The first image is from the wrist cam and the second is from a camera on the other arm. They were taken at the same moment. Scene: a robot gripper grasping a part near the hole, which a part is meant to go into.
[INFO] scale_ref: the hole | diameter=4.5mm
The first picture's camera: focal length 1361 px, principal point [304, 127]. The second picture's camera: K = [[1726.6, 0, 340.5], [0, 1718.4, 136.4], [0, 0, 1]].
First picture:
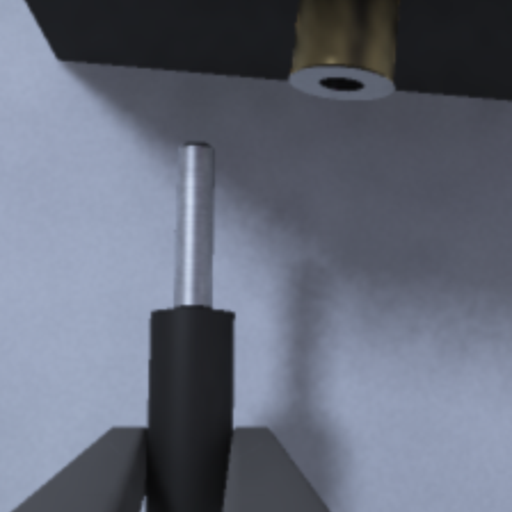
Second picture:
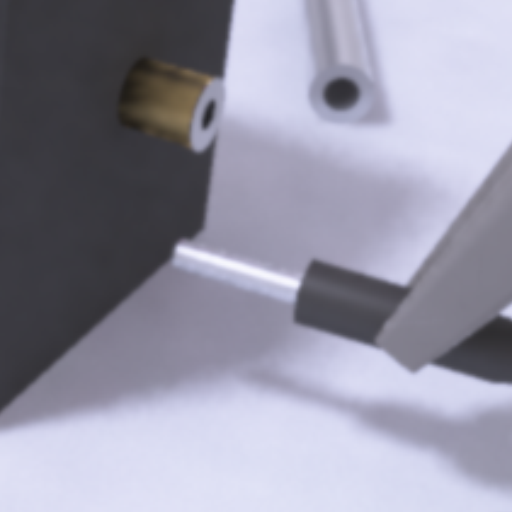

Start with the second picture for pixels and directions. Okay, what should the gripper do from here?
Swing the part's back end 5° towards the camera, pivoting on its tip. Move the part 18.8 mm up in the image and 6.5 mm away from the camera. Then slide it straight in.
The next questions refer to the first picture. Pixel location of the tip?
[196, 144]
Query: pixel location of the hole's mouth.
[341, 84]
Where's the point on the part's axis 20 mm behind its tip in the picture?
[192, 332]
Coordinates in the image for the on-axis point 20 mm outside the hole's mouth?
[323, 285]
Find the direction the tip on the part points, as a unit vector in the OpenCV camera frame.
[0.00, -0.97, 0.25]
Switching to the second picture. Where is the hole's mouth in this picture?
[208, 114]
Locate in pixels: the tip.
[175, 252]
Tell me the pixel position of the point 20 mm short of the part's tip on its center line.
[319, 295]
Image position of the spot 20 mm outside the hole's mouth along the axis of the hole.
[343, 157]
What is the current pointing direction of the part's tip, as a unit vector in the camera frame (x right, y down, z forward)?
[-0.95, -0.27, 0.18]
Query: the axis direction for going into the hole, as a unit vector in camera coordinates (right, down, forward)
[-0.92, -0.28, 0.27]
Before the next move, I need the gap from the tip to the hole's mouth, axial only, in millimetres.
4.1
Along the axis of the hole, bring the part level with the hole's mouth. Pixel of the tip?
[147, 242]
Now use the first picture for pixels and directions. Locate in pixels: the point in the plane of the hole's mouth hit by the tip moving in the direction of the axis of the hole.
[200, 108]
